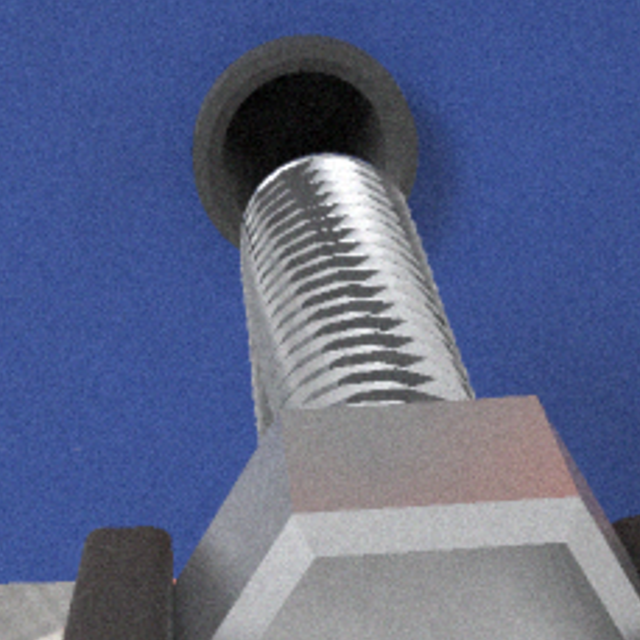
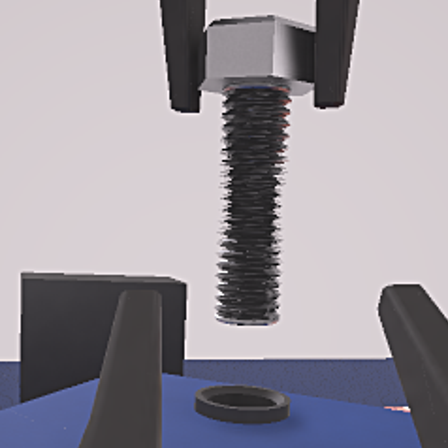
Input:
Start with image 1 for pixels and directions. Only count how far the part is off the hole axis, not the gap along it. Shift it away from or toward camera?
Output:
Toward
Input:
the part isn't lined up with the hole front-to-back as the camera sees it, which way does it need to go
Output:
forward, toward the camera
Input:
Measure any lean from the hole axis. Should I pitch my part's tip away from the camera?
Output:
Yes.
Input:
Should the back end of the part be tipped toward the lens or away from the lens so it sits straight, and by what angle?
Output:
Toward the lens, 3°
